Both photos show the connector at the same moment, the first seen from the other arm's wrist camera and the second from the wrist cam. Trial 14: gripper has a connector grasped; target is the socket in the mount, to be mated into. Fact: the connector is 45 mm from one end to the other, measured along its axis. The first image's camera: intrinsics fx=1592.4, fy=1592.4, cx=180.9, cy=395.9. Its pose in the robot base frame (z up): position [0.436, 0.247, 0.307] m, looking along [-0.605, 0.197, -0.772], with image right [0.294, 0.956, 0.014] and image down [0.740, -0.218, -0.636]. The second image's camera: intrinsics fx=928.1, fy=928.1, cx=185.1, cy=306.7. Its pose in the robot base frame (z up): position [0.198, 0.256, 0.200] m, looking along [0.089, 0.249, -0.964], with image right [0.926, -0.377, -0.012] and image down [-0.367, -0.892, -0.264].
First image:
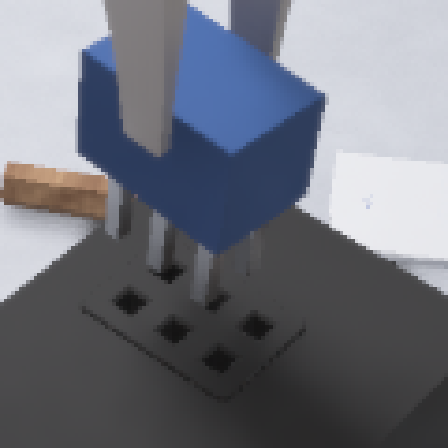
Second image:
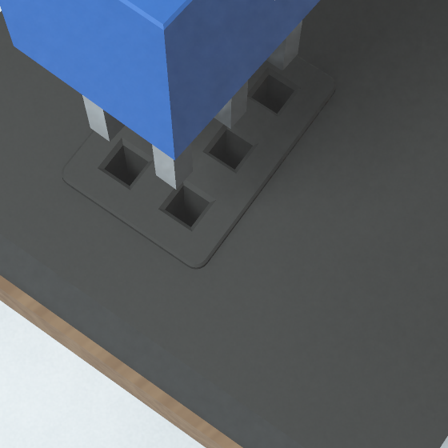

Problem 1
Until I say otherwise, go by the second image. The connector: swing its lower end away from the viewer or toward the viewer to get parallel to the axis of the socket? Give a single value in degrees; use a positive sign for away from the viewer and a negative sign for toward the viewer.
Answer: +4.3

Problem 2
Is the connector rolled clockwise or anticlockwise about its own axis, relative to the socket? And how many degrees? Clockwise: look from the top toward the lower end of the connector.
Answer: 3.3 deg clockwise

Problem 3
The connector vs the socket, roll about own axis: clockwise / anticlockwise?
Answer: clockwise

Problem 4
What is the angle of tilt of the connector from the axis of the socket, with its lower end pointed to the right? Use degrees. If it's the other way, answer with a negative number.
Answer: +1.1

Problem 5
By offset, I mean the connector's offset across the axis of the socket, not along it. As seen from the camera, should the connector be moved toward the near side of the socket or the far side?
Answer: far

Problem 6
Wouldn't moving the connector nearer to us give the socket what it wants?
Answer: No
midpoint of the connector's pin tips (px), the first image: [181, 250]
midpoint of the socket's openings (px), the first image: [193, 313]
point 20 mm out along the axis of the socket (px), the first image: [195, 244]
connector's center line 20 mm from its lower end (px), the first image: [190, 174]
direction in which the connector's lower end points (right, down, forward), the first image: [-0.09, 0.64, 0.76]
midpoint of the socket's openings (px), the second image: [200, 127]
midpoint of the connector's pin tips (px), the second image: [195, 90]
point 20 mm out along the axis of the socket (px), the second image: [200, 63]
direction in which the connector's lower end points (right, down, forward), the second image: [0.03, 0.34, 0.94]
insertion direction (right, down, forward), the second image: [0.01, 0.26, 0.96]
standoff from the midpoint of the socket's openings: 17.3 mm
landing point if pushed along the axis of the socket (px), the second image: [195, 143]
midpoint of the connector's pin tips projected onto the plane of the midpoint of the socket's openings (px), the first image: [180, 309]

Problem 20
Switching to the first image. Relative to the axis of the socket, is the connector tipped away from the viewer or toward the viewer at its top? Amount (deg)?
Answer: 0.8 deg away

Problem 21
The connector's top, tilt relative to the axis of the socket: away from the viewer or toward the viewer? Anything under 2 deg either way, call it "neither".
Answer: neither
